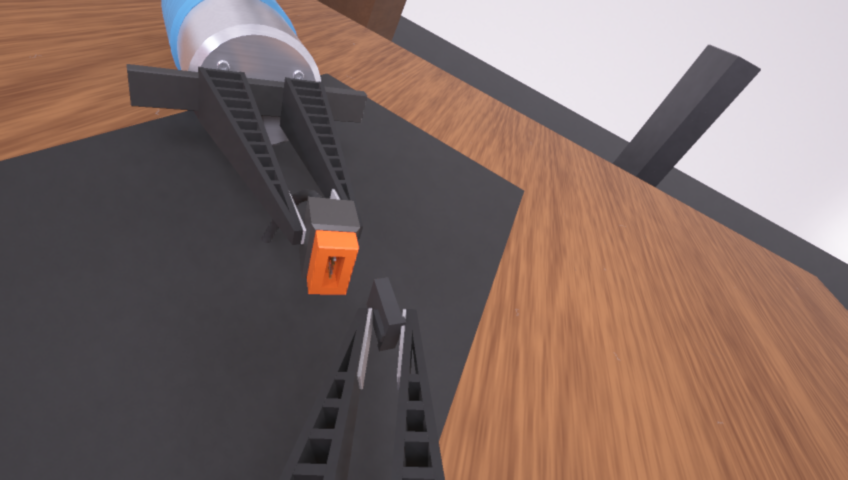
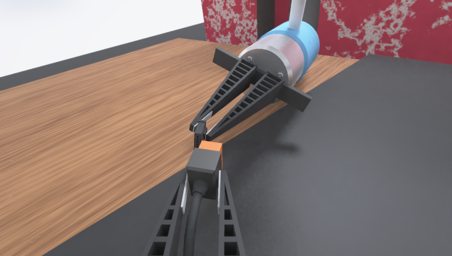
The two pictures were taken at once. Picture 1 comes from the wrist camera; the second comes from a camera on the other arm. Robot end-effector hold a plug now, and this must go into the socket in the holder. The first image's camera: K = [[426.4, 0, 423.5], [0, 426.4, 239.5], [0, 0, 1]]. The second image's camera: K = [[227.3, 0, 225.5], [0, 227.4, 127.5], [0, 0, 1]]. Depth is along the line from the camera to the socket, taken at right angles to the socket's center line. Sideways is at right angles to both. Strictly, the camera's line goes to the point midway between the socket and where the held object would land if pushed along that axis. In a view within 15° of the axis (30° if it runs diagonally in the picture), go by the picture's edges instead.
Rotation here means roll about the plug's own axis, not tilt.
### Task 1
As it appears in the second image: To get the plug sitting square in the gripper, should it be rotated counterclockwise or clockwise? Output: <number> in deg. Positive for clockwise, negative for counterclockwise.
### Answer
16
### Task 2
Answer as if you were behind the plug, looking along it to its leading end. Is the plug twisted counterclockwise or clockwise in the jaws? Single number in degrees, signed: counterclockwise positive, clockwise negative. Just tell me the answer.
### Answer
-16
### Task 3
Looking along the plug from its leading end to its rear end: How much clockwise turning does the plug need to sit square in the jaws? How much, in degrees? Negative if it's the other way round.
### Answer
16
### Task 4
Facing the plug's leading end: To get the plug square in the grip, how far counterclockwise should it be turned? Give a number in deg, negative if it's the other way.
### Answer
-16
